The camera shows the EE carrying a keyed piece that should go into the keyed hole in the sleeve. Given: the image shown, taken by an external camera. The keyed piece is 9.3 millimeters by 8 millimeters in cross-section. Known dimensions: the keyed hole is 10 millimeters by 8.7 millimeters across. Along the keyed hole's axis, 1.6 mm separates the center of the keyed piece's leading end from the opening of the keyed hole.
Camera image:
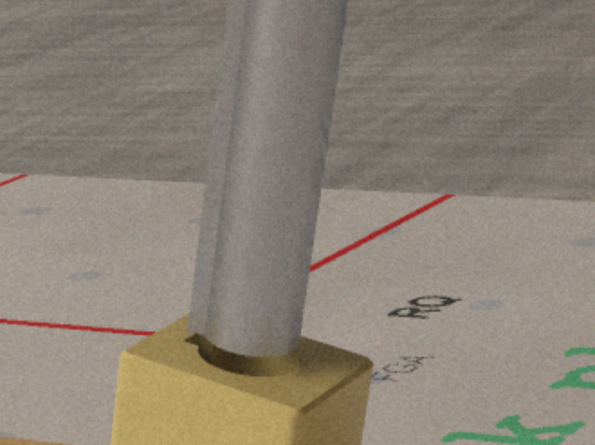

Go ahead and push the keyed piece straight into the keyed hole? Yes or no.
No. Roll the keyed piece 22° clockwise, as seen from its back end. Then guide it straight in.
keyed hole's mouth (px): (249, 355)
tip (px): (251, 337)
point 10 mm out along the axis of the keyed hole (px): (264, 243)
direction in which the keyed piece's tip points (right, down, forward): [-0.13, 0.90, 0.42]
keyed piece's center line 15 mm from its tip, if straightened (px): (274, 167)
